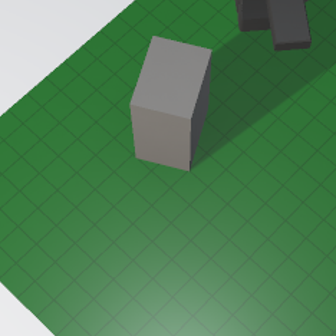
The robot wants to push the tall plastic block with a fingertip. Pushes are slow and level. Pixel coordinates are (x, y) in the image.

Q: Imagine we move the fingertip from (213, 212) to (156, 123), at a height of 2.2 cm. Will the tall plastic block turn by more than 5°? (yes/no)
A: yes
